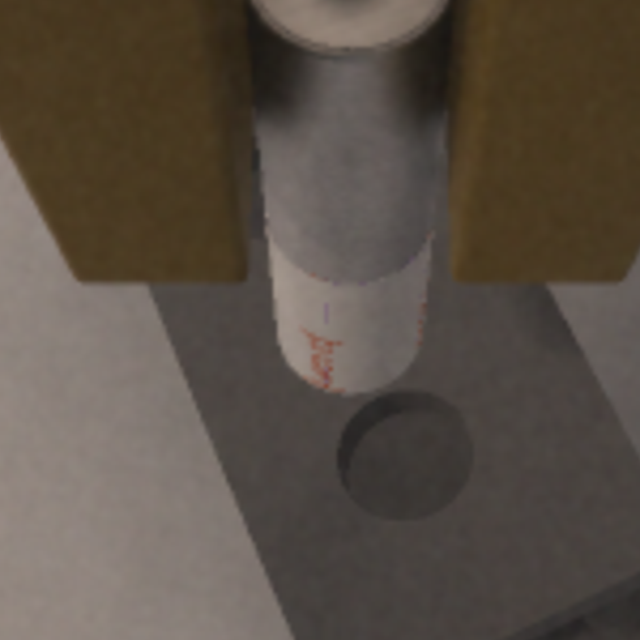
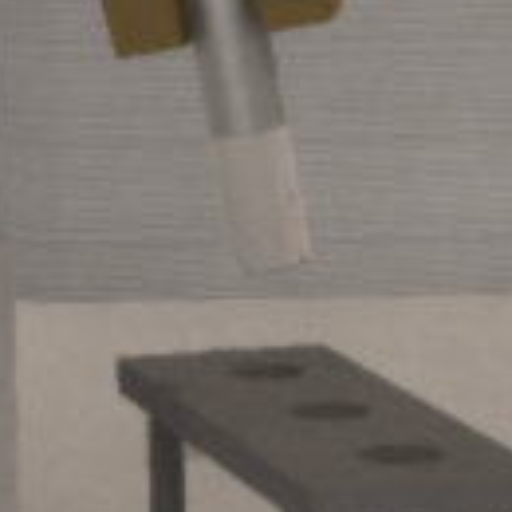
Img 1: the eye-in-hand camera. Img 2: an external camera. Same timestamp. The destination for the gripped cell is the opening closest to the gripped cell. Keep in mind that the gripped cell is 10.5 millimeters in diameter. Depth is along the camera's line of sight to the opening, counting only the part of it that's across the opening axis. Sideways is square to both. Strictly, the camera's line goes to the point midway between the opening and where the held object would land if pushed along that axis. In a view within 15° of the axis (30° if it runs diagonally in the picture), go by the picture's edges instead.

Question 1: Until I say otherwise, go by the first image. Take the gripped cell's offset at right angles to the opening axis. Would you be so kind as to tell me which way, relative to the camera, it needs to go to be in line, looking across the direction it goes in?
Toward the camera
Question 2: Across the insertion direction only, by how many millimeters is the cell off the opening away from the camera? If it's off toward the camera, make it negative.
+5 mm
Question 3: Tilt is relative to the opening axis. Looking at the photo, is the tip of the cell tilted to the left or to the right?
To the left.
